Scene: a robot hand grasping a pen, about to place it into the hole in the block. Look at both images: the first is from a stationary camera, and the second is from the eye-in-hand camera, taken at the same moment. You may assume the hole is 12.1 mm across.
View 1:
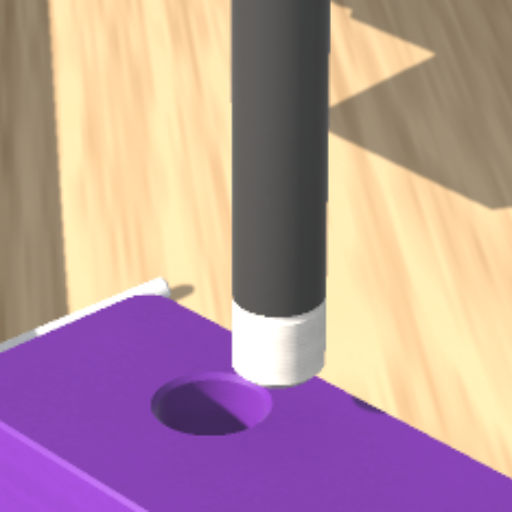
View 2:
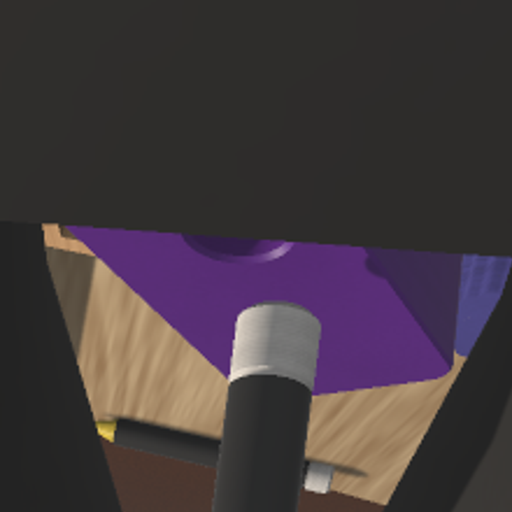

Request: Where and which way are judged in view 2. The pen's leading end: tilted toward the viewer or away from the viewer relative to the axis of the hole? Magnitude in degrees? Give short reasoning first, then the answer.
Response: Leading end at (279, 316)
20 mm back along its center line: (258, 478)
If it were straight, that would be at (263, 477)
The difference has a component of 1.4 px away from the viewer
At about 3.06 px/mm, that's 1.4 / 3.06 = 0.5 mm
Its rear end leans asin(0.5 / 20) = 1° that way, so its leading end points toward the viewer
=> 1 deg toward
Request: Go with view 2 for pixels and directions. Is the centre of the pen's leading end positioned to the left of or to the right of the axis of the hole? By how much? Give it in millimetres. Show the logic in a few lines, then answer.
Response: Leading end at (279, 316), hole at (237, 233)
Gap along the axis ≈ 6.8 mm
Pushed straight in, it lands at (285, 263)
Its miss has a component of 50.5 px to the right
Scale that way ≈ 8.46 px/mm
Offset = 50.5 / 8.46 = 6.0 mm
=> 6.0 mm right
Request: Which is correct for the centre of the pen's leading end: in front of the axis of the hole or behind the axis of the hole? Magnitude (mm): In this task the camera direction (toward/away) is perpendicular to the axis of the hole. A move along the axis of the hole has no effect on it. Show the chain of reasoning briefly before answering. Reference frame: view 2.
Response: View 2: leading end at (279, 316), hole at (237, 233)
View 1: leading end at (279, 368), hole at (211, 403)
Let g be the gap along the axis, d the offset away from view 2's camera, and s the offset to the right in view 2
s ≈ 6.0 mm
In view 2 it looks 8.7 mm out along the axis: 0.87 g + 0.49 d - 0.01 s = 8.7
In view 1 it looks 3.7 mm out along the axis: 0.85 g - 0.51 d + 0.13 s = 3.7
Solving: g = 6.9 mm, d = 5.7 mm
=> 5.7 mm behind
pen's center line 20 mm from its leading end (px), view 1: (279, 206)
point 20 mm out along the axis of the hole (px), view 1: (213, 243)
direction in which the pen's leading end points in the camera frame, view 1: [-0.05, 0.92, 0.38]
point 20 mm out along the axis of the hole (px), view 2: (220, 397)
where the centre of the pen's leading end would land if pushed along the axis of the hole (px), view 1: (277, 421)
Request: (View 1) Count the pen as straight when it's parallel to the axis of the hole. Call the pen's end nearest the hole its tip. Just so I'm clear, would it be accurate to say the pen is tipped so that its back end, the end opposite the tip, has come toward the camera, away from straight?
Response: Yes
